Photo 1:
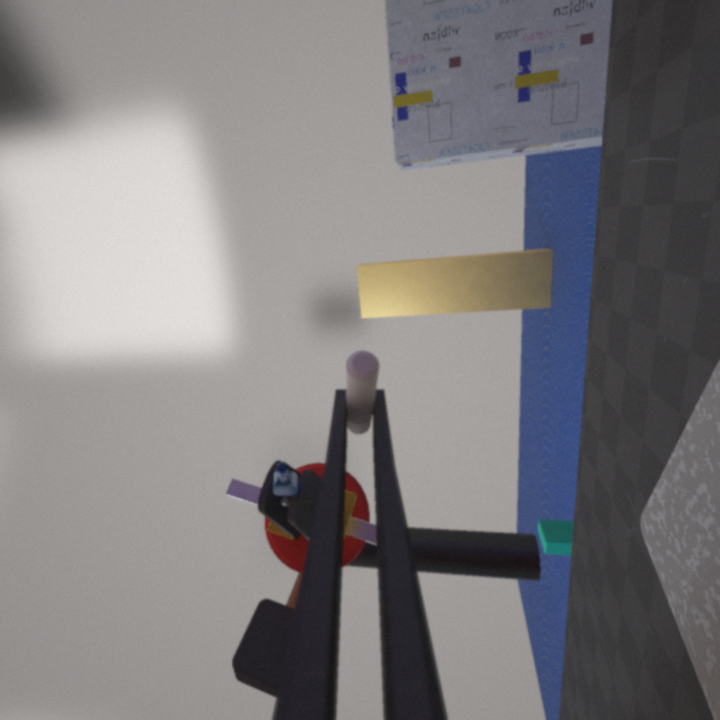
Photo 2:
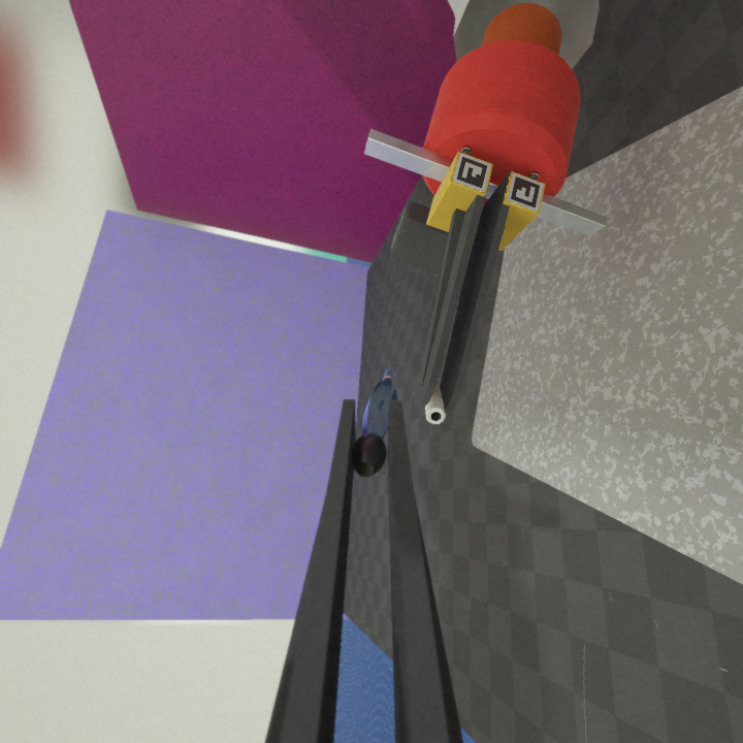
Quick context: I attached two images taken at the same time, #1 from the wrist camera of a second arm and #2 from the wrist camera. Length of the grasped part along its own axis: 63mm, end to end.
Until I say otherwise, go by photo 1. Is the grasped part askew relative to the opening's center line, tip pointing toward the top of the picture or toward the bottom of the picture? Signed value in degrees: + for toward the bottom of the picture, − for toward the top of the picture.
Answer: -1
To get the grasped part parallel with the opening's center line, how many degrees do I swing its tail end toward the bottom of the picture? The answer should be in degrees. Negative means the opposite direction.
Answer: -1
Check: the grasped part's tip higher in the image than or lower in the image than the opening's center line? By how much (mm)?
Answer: lower, 14 mm
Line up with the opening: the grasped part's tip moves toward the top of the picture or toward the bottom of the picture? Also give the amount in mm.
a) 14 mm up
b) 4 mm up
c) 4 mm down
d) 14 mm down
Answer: a
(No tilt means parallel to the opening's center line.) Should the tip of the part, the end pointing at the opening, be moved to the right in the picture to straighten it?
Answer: No
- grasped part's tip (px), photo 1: [281, 468]
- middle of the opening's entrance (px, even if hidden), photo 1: [358, 423]
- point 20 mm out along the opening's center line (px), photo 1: [357, 439]
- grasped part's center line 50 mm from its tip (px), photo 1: [287, 492]
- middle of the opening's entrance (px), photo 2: [435, 416]
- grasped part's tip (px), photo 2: [390, 372]
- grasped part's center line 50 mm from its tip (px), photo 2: [372, 441]
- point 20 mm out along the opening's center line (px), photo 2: [440, 444]
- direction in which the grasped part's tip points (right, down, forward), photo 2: [0.14, -0.38, 0.91]
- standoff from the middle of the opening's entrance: 3 mm
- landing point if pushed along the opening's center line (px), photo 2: [390, 368]
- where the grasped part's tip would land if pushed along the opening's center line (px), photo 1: [280, 465]
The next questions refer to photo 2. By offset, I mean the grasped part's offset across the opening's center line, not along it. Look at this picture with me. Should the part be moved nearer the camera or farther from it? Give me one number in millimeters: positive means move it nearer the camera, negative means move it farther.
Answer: -23 mm
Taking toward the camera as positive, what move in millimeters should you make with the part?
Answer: -23 mm
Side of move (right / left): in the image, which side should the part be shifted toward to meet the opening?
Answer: Right
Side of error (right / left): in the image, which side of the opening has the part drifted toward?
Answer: Left
